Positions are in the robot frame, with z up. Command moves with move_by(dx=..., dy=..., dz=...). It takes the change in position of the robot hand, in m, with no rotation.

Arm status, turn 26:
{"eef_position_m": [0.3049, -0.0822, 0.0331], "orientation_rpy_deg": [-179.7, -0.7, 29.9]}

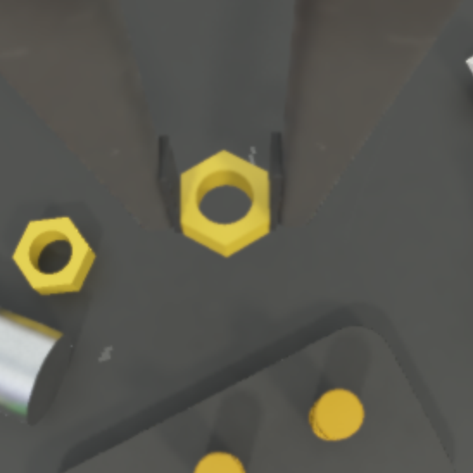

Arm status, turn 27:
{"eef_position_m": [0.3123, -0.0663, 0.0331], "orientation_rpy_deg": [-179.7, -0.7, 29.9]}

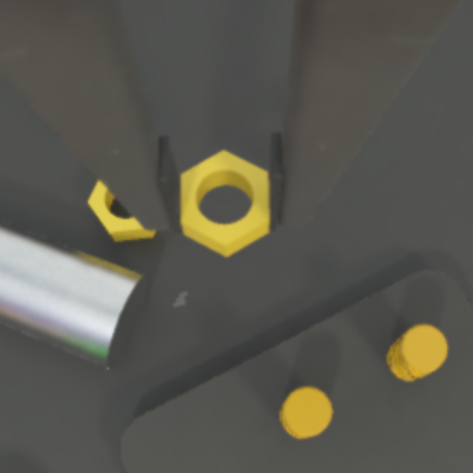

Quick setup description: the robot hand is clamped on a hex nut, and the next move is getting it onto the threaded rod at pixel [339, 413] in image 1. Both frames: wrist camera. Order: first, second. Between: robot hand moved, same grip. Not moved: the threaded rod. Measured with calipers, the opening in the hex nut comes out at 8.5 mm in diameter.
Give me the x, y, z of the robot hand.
[0.3123, -0.0663, 0.0331]

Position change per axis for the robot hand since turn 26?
[0.0074, 0.0159, 0.0000]
